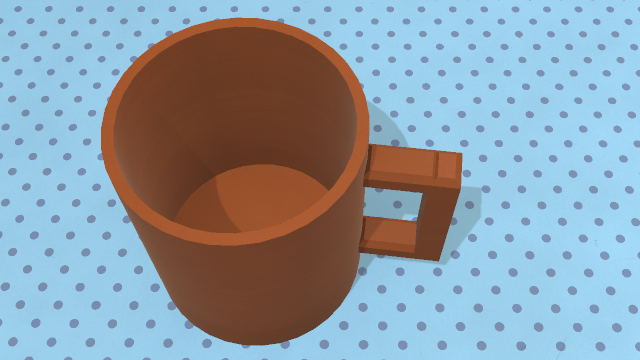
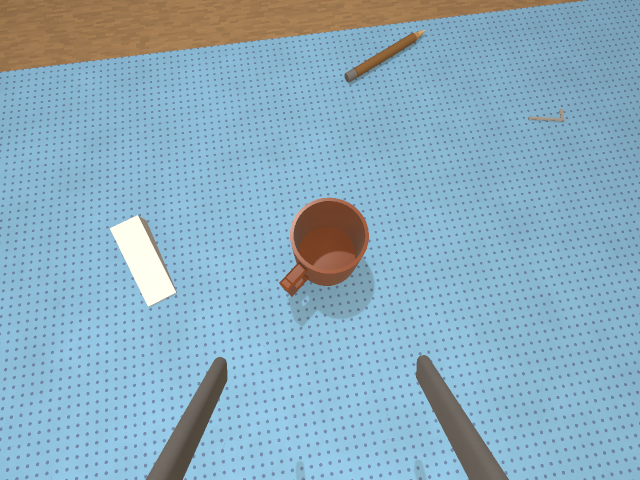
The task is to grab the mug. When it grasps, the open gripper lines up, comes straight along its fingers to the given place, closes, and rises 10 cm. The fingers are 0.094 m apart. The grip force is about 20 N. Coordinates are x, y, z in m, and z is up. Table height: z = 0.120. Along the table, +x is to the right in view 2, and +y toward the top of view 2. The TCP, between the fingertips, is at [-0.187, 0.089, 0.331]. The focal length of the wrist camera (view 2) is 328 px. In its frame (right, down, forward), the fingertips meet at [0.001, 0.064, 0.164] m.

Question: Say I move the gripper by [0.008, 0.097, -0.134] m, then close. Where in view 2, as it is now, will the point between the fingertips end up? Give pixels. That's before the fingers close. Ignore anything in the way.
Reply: [327, 246]

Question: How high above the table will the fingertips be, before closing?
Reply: 0.077 m

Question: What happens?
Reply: It's held firmly, and lifts cleanly.

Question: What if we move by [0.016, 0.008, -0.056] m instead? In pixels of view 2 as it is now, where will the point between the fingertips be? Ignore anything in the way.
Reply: [344, 345]

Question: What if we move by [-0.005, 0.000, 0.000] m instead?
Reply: [311, 368]

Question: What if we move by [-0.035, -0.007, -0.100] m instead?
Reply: [274, 364]

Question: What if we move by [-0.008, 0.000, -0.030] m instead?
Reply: [308, 362]
